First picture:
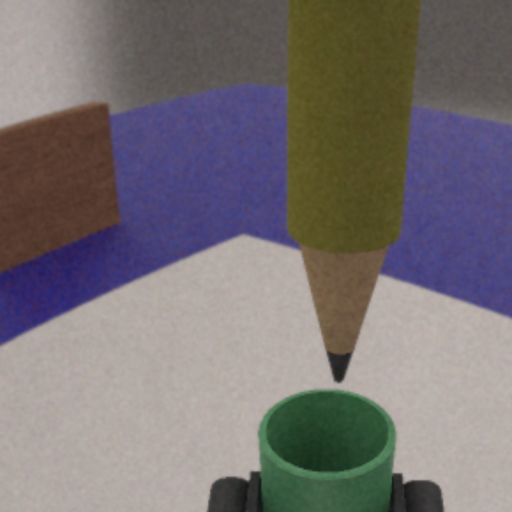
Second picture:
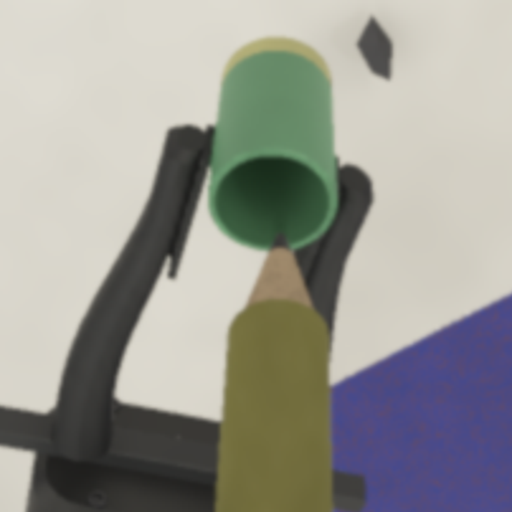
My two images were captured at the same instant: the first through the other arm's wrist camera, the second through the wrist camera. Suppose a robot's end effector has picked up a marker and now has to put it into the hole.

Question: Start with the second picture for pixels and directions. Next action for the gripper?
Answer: It's lined up and straight, so slide it straight in.
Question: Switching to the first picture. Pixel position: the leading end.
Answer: x=338, y=379
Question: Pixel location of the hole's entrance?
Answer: x=327, y=429
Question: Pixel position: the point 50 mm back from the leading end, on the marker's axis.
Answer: x=350, y=79
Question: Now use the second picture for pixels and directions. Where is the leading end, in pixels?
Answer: x=280, y=236
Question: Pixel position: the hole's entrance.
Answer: x=272, y=202
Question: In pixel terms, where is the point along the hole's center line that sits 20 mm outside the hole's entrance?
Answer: x=269, y=267
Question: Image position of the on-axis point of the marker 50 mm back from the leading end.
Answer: x=275, y=437
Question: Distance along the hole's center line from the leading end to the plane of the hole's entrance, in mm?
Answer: 10.5 mm
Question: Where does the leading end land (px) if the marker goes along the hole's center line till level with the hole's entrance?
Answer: x=281, y=203
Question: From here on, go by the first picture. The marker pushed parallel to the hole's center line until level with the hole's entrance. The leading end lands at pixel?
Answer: x=337, y=428
